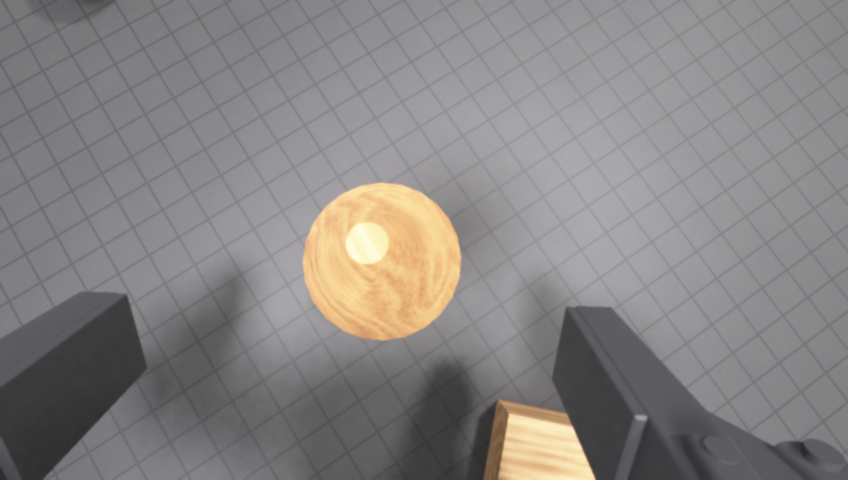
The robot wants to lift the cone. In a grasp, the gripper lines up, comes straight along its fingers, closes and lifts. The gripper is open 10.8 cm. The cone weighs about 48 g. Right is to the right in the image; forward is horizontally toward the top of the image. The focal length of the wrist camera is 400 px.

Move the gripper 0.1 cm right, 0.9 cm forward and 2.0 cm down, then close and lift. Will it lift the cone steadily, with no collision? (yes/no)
no

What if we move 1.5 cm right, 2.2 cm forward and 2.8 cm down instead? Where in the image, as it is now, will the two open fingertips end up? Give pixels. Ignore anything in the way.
(247, 256) and (567, 266)

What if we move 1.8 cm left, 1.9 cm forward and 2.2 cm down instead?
(134, 263) and (474, 273)
